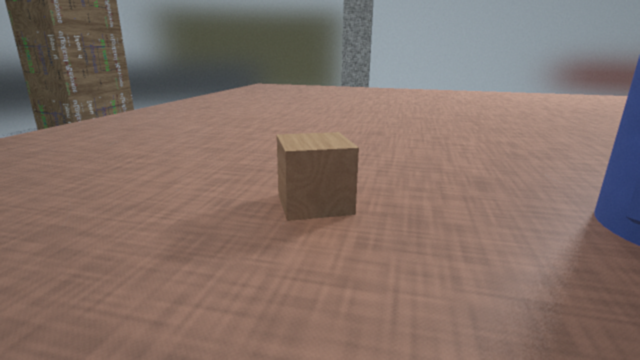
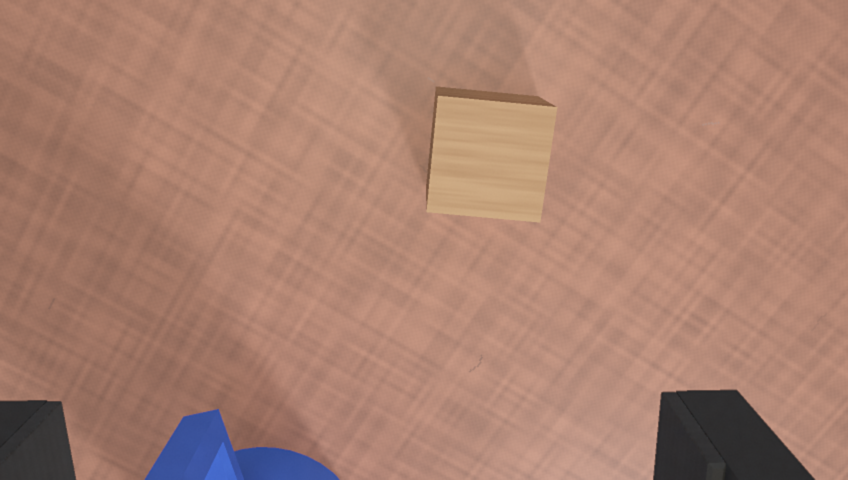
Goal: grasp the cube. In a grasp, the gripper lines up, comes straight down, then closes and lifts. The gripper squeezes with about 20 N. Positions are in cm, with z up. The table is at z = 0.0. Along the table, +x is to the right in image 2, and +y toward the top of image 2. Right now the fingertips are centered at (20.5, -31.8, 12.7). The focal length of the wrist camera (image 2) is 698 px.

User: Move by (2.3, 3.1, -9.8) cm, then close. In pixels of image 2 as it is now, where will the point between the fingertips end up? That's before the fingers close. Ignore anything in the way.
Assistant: (474, 154)

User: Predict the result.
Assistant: It's held firmly, and lifts cleanly.
